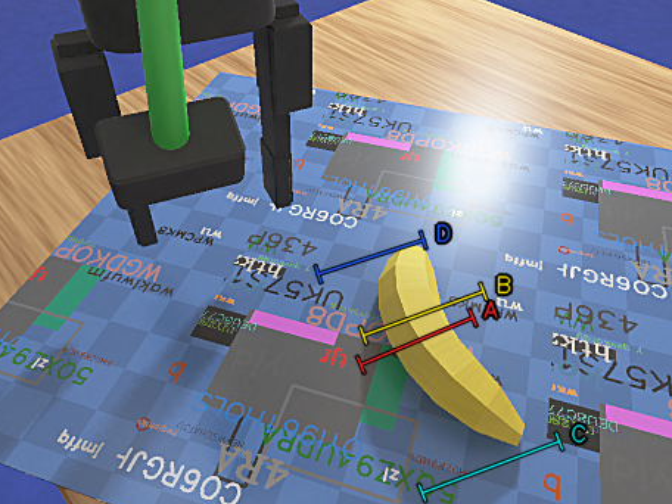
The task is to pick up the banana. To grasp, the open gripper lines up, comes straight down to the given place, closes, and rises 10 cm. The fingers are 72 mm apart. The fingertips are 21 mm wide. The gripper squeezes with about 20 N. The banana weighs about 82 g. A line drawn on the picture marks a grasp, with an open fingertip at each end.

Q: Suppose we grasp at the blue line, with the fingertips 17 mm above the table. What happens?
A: It slips out of the fingers as they lift.
